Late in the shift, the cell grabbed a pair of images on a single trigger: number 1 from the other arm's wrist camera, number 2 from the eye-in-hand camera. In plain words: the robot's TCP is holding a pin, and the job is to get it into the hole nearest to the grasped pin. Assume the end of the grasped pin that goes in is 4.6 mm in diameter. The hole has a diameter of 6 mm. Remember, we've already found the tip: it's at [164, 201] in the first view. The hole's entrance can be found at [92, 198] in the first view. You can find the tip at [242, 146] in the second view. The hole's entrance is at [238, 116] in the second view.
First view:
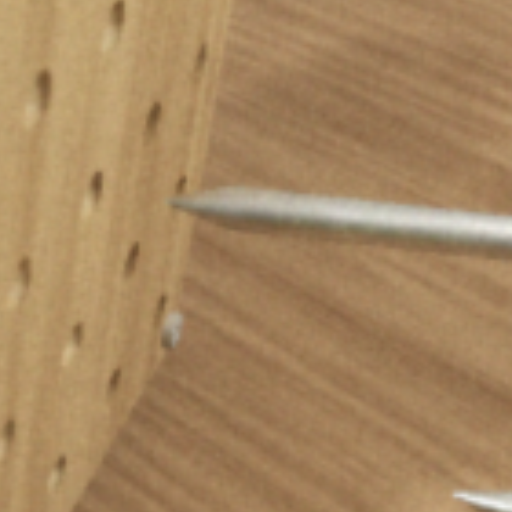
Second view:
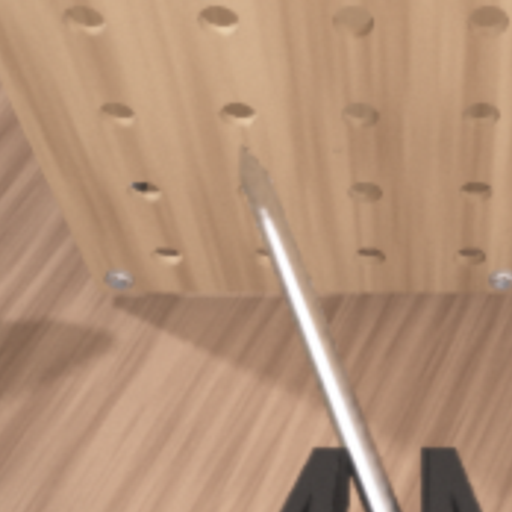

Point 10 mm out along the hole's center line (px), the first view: [184, 224]
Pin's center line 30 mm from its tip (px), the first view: [458, 233]
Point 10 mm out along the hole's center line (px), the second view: [233, 165]
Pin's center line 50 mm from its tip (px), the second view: [346, 417]
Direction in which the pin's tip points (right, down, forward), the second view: [-0.35, -0.83, 0.43]
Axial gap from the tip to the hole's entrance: 7.3 mm
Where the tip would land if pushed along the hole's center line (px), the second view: [245, 110]
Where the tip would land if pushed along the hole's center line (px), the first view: [98, 182]
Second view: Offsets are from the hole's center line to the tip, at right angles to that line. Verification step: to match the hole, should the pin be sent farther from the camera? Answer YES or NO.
YES
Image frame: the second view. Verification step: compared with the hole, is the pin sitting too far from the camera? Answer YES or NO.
NO
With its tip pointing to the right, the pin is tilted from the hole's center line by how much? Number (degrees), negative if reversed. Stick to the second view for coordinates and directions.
-20
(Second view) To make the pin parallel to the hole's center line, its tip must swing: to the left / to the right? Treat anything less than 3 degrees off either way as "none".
Right
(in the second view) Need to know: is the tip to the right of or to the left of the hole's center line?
Right
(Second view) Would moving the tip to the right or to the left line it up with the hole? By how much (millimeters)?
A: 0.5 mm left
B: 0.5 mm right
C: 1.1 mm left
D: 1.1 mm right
C
